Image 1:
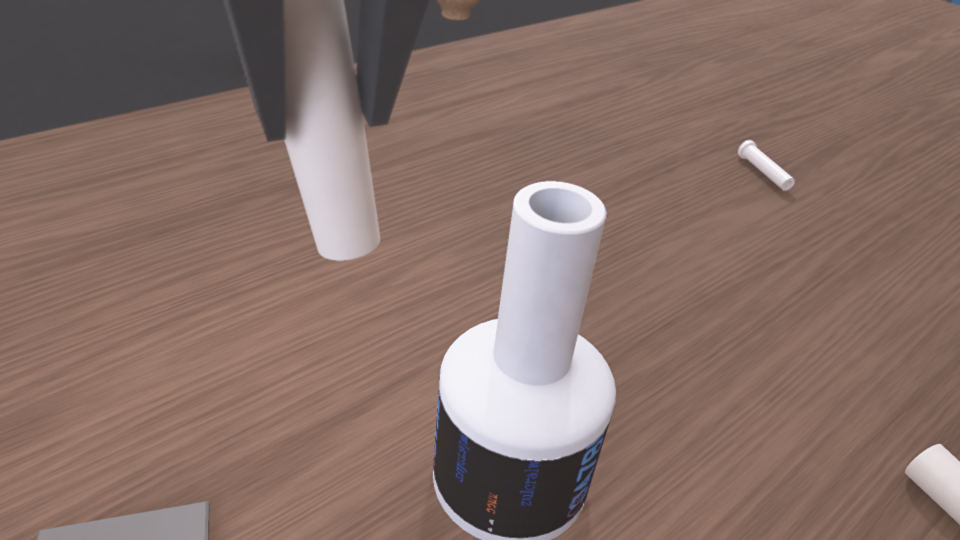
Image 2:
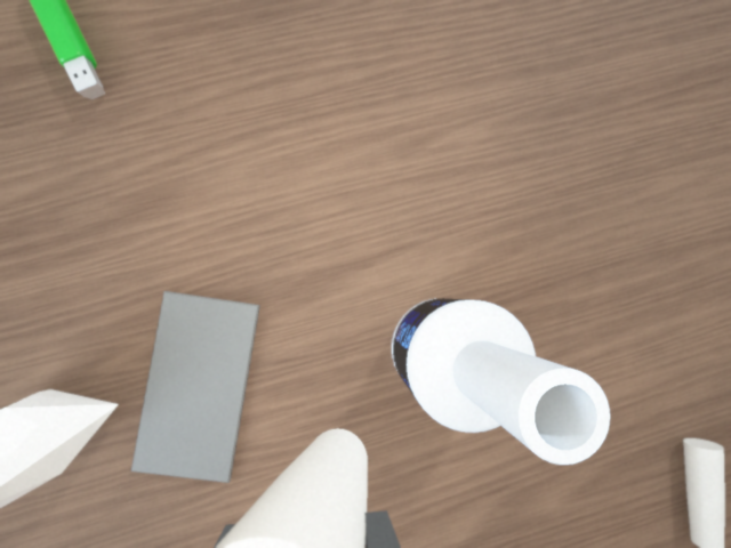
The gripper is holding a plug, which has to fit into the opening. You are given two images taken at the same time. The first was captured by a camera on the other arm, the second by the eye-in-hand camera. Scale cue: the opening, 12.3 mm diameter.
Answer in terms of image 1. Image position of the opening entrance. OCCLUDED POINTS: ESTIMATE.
(560, 205)

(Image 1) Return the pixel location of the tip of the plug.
(349, 243)

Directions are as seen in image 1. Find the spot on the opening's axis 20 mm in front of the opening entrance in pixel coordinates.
(578, 109)

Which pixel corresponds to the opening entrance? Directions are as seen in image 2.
(566, 417)

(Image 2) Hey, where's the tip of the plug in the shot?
(337, 460)

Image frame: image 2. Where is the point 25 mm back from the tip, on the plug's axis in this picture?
(307, 532)

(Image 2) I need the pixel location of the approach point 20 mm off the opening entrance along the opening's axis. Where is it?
(655, 466)

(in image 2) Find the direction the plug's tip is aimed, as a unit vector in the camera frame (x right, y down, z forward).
[0.05, 0.19, 0.98]

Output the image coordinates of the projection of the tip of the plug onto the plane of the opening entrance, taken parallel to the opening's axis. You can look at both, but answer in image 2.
(337, 450)

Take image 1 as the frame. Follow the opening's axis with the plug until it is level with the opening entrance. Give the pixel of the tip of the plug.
(349, 262)

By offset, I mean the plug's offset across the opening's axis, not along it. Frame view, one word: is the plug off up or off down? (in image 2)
down

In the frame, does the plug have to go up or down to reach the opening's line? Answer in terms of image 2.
It has to go up in the frame.

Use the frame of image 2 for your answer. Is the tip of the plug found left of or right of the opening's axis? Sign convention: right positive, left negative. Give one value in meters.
-0.0428

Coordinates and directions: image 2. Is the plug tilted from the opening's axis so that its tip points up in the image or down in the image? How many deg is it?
down, 8°
